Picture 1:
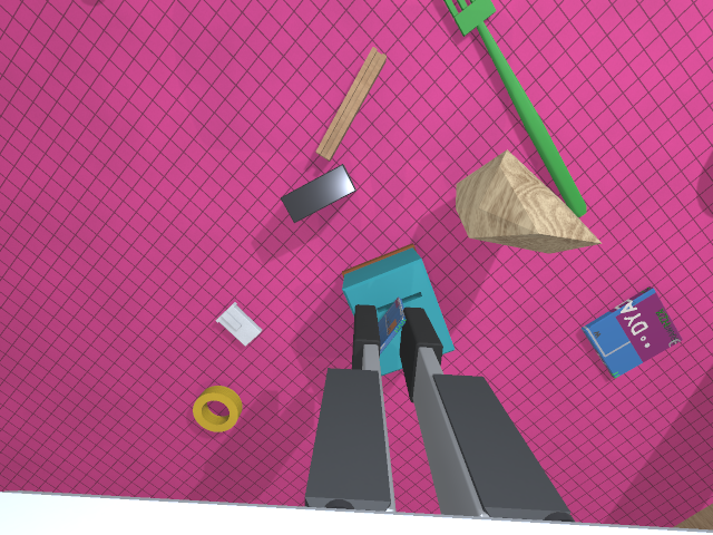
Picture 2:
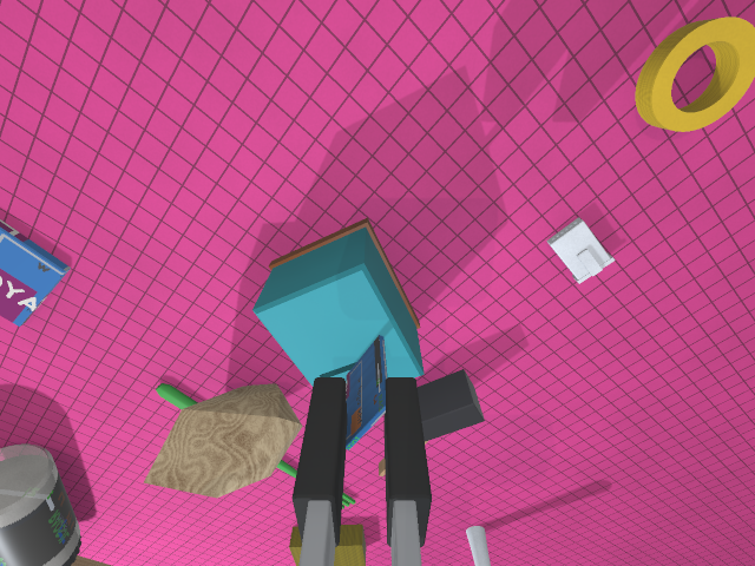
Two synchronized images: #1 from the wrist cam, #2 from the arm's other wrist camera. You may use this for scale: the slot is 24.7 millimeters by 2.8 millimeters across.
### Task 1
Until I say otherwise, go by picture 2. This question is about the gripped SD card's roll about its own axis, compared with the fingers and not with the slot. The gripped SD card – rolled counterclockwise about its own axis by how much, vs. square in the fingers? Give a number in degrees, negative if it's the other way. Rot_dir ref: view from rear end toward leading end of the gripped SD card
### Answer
-32
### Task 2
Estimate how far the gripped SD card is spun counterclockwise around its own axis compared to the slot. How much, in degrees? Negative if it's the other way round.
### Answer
33
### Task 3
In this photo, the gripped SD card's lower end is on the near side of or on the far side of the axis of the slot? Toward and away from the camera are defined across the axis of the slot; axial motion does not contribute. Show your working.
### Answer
Picture 2: leading end at (364, 356), slot at (348, 367)
Picture 1: leading end at (386, 315), slot at (399, 302)
Let g be the gap along the axis, d the offset away from picture 2's camera, and s the offset to the right in picture 2
s ≈ 6.0 mm
In picture 2 it looks -4.6 mm out along the axis: 0.69 g + 0.72 d - 0.02 s = -4.6
In picture 1 it looks 4.4 mm out along the axis: 0.34 g - 0.84 d - 0.41 s = 4.4
Solving: g = 1.4 mm, d = -7.6 mm
So: near side
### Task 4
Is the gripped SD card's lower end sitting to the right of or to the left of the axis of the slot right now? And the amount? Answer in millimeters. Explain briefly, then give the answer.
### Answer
Leading end at (364, 356), slot at (348, 367)
Gap along the axis ≈ 1.4 mm
Pushed straight in, it lands at (364, 354)
Its miss has a component of 15.5 px right
Scale that way ≈ 2.59 px/mm
Offset = 15.5 / 2.59 = 6.0 mm
So: 6.0 mm right
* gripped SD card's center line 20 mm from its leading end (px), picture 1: (387, 329)
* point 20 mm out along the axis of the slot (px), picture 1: (403, 316)
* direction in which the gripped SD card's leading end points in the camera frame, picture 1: [0.05, -0.24, 0.97]
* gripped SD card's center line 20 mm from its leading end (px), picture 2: (365, 398)
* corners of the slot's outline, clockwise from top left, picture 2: (318, 375), (375, 355), (378, 360), (322, 379)
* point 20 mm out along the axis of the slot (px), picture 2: (344, 408)
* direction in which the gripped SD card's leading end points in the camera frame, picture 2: [-0.04, -0.57, 0.82]
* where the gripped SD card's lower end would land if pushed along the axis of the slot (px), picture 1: (385, 314)
